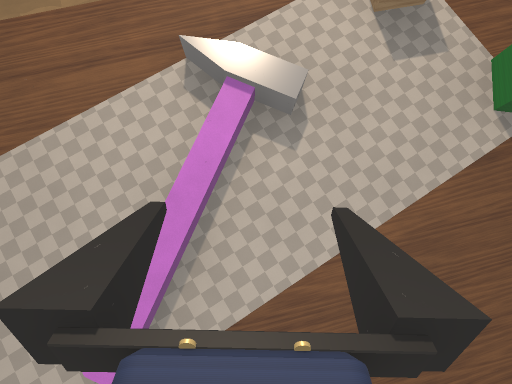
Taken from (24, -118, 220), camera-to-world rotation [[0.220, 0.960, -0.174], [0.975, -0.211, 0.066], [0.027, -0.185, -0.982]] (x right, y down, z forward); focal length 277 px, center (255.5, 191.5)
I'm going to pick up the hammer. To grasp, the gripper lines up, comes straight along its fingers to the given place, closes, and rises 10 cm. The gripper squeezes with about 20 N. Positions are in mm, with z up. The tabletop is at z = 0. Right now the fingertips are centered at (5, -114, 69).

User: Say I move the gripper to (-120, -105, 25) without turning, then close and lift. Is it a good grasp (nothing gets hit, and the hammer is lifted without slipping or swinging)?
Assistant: No
